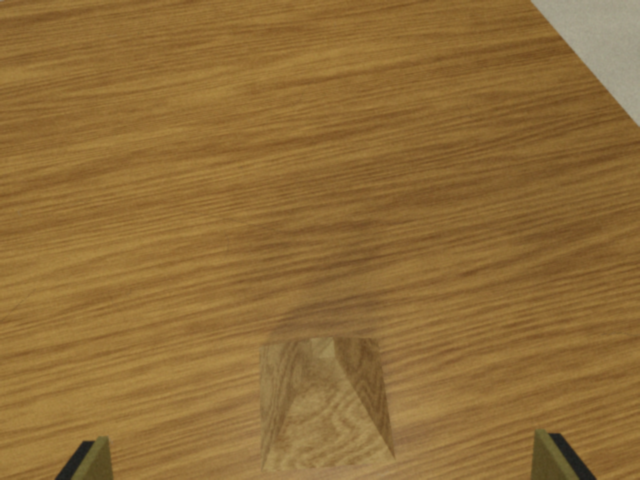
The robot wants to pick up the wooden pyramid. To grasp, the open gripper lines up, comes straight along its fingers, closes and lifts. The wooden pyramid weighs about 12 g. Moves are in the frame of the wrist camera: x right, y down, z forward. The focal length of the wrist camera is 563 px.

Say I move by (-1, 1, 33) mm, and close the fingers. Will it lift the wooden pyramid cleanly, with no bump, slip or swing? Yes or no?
No
